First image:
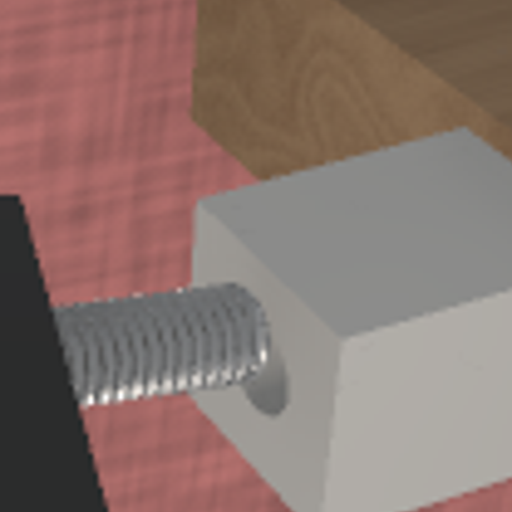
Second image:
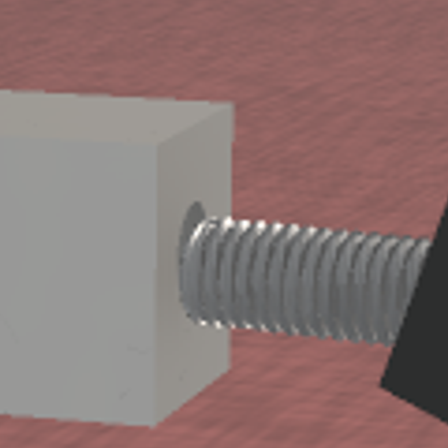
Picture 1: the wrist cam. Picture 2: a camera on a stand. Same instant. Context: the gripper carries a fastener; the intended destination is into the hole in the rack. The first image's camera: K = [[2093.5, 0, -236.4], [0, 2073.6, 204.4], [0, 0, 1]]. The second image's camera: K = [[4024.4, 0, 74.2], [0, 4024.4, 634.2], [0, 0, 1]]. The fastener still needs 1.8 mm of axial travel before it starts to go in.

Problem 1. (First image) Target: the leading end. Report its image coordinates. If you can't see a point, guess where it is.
(241, 333)

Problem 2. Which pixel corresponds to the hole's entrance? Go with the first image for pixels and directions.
(258, 365)

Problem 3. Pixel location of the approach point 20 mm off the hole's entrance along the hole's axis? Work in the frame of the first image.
(25, 434)

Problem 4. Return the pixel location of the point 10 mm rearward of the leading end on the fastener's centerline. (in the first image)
(128, 348)

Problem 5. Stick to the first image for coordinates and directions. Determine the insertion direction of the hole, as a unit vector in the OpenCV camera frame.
[0.93, -0.24, 0.26]

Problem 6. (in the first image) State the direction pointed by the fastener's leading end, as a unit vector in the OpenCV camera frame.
[0.93, -0.09, 0.36]

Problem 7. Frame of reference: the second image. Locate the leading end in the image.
(202, 270)

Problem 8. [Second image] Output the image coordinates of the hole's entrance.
(193, 259)

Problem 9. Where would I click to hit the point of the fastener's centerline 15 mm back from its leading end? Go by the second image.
(393, 290)

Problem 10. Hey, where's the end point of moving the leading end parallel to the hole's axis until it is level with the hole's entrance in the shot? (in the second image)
(178, 268)

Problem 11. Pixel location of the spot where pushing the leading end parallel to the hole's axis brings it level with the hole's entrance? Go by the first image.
(262, 327)

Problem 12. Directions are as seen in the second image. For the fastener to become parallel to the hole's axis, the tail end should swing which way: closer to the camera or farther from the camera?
farther

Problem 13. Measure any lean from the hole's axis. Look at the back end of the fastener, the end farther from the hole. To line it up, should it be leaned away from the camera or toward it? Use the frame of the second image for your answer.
Away

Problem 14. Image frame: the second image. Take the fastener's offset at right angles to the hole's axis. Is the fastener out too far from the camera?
No

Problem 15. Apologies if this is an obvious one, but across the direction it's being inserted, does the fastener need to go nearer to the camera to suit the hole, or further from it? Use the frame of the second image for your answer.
further

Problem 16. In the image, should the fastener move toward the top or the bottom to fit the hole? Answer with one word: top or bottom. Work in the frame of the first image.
bottom

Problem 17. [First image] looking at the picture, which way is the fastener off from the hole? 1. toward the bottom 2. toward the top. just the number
2
